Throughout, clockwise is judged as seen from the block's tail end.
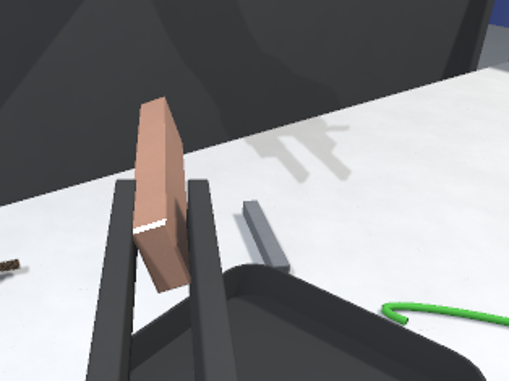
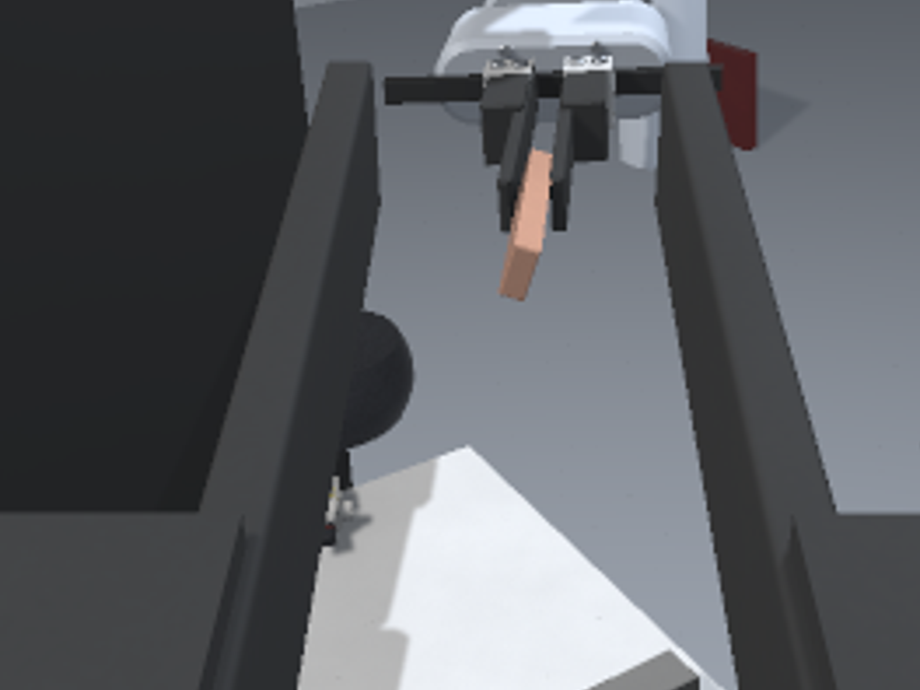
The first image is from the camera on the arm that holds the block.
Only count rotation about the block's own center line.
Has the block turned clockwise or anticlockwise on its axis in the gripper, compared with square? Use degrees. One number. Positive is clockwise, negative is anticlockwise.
-20
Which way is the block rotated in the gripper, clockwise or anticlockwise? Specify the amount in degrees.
20° anticlockwise
